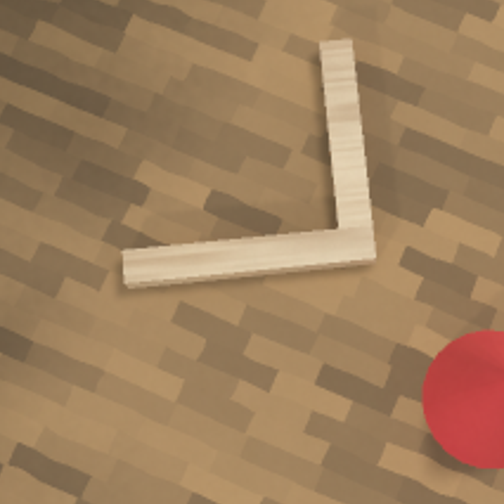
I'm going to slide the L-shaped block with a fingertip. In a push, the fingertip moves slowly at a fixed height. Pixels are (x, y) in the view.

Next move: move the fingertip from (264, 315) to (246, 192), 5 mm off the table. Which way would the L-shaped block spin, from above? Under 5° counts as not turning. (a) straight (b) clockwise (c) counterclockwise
b

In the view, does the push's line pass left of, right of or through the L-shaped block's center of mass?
Left of it

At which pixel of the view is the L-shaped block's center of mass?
(293, 202)

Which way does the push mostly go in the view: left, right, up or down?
up
